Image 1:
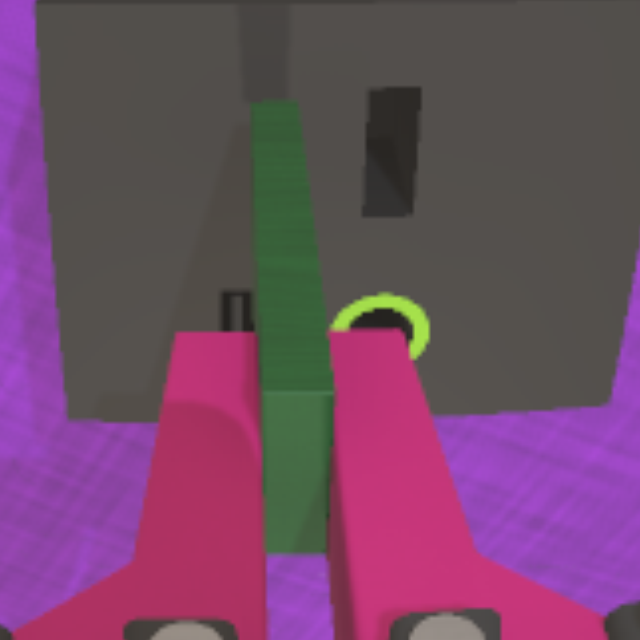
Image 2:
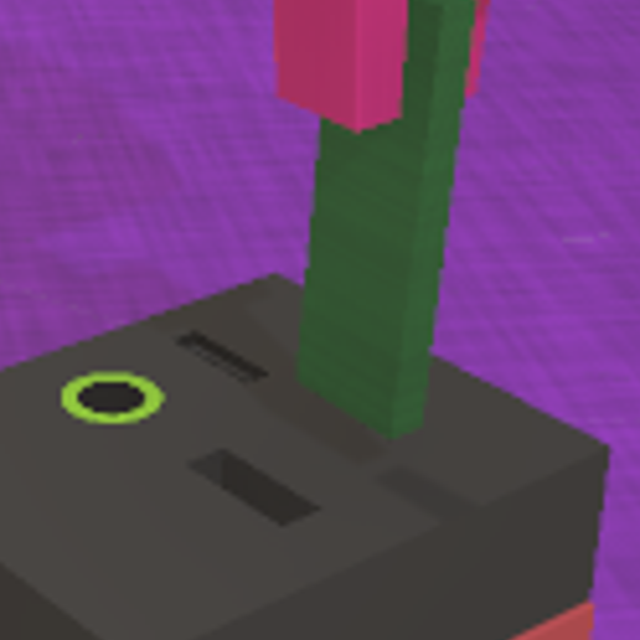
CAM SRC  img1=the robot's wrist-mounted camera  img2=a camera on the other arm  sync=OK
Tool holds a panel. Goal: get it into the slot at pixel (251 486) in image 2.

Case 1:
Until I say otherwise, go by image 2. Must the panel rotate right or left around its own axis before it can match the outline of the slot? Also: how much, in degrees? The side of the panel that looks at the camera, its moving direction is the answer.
0°
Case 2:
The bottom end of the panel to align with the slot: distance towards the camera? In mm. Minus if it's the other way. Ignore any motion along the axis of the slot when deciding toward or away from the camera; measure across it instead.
8.7
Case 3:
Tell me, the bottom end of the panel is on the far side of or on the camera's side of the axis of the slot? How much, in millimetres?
far side, 8.7 mm
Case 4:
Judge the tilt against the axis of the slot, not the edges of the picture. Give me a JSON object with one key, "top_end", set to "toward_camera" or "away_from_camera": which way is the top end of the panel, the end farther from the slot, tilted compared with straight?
{"top_end": "toward_camera"}
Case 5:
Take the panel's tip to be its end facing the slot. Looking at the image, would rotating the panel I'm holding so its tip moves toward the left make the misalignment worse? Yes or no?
Yes
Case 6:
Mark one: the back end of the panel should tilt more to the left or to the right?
left
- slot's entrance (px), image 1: (391, 154)
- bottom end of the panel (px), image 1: (273, 167)
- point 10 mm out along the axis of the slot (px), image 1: (401, 193)
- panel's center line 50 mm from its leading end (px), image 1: (292, 430)
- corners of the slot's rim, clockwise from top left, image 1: (368, 88), (421, 87), (413, 216), (362, 217)
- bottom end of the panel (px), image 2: (357, 404)
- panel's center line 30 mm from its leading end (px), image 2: (381, 189)
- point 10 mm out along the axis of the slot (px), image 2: (255, 416)
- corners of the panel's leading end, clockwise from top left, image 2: (295, 381), (326, 369), (421, 428), (390, 441)
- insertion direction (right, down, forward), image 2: [0.00, 0.89, 0.46]
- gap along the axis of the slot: 7.7 mm
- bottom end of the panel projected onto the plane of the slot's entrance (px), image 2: (353, 457)
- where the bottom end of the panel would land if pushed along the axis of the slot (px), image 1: (271, 138)
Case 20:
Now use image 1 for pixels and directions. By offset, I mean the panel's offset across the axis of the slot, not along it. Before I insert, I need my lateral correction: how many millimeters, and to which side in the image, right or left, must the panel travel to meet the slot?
14.3 mm, right
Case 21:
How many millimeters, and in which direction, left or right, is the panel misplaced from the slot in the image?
14.3 mm, left
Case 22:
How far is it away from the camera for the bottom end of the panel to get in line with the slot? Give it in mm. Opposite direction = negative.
5.1
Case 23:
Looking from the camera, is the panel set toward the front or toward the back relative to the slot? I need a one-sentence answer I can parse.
It is set toward the front.
